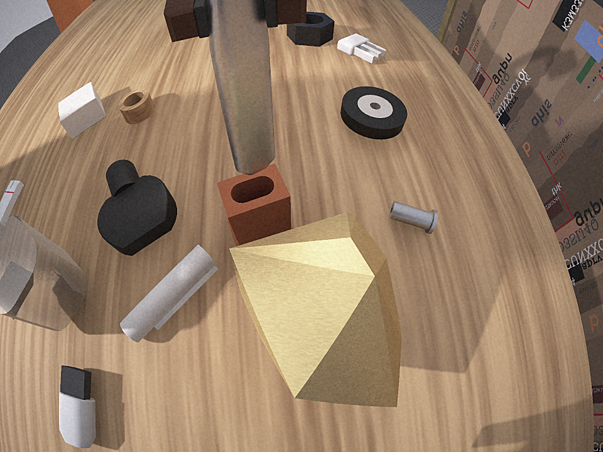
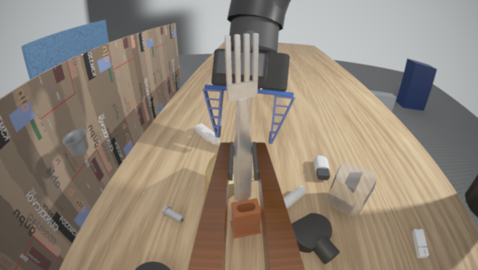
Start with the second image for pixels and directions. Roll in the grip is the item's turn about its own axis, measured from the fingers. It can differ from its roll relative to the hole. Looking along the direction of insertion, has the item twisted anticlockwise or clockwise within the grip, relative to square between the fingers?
anticlockwise

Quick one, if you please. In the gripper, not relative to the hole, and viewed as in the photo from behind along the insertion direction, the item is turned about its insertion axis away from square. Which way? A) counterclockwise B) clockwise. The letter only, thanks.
A

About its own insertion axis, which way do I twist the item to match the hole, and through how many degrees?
Clockwise, through 10.9 degrees.

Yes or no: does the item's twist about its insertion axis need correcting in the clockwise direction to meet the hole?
Yes

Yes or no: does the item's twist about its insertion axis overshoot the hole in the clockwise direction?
No

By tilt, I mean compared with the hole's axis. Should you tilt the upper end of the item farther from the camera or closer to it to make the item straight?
farther

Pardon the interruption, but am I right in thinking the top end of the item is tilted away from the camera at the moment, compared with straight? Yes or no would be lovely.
No

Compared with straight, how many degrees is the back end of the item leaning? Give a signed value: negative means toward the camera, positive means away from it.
-2.3°

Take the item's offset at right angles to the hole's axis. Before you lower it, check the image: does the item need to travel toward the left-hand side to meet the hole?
No
